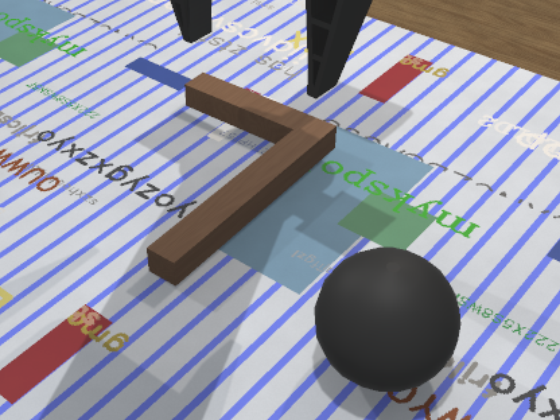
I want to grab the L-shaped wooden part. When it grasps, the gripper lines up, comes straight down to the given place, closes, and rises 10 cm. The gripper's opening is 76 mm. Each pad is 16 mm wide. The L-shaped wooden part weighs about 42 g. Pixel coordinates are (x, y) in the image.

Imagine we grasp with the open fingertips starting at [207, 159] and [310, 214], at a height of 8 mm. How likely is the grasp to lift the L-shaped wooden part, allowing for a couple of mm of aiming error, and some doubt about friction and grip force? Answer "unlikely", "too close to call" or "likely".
likely
